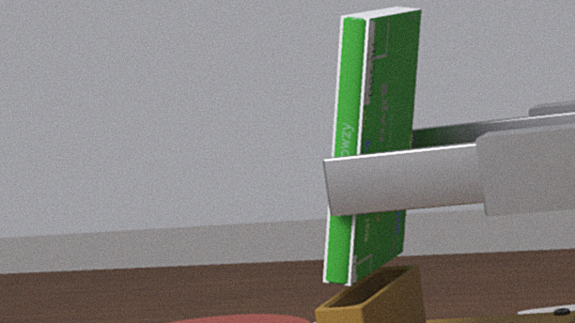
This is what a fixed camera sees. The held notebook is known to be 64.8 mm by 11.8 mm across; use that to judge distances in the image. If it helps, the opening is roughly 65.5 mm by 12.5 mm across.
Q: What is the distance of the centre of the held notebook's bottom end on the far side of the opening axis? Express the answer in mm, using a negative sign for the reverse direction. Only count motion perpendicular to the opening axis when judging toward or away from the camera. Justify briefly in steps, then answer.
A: Lower end at (364, 266), opening at (369, 285)
Gap along the axis ≈ 4.3 mm
Pushed straight in, it lands at (366, 277)
Its miss has a component of 8.1 px to the far side
Scale that way ≈ 0.5 px/mm
Offset = 8.1 / 0.5 = 16.2 mm
So: +16.2

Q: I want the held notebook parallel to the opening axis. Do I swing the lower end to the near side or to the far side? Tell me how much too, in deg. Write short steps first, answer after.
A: If it were straight, the held notebook would be seen about 80° from end-on
It's seen about 77° from end-on
Its back end leans 80 - 77 = 3° to the near side, so its lower end points to the far side
So: near side, 3°

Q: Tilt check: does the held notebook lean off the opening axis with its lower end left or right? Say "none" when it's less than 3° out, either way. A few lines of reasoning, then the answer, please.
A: Lower end at (364, 266)
50 mm back along its center line: (374, 128)
If it were straight, that would be at (345, 128)
The difference has a component of 28.8 px right
At about 2.83 px/mm, that's 28.8 / 2.83 = 10.2 mm
Its back end leans asin(10.2 / 50) = 12° that way, so its lower end points left
So: left
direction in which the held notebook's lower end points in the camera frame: [-0.06, 0.98, 0.18]
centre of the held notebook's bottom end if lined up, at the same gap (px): (367, 273)
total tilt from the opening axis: 12°
